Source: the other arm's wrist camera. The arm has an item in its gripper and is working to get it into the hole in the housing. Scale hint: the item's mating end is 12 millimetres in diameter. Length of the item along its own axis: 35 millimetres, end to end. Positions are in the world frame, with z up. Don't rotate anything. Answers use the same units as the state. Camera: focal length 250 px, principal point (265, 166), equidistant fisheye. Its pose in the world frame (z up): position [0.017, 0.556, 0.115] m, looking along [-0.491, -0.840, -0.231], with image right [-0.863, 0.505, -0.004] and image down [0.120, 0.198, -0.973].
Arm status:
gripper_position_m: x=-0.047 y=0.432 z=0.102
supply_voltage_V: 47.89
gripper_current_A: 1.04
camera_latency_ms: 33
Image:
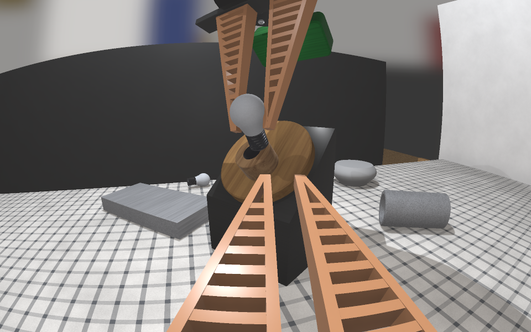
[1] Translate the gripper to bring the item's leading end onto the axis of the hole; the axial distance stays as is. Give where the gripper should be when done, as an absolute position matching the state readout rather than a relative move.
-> x=-0.043 y=0.424 z=0.101
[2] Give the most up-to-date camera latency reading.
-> 33 ms
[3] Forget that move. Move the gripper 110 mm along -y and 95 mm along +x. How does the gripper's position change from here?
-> x=0.095 y=-0.110 z=0.000
